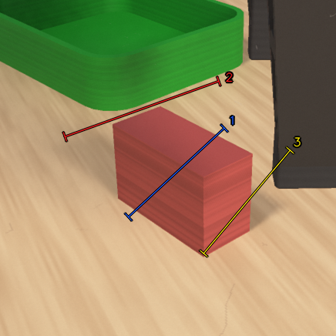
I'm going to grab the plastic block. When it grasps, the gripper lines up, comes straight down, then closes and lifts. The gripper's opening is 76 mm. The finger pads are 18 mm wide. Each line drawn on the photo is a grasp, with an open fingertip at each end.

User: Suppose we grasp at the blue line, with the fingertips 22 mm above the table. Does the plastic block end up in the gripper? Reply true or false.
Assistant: true
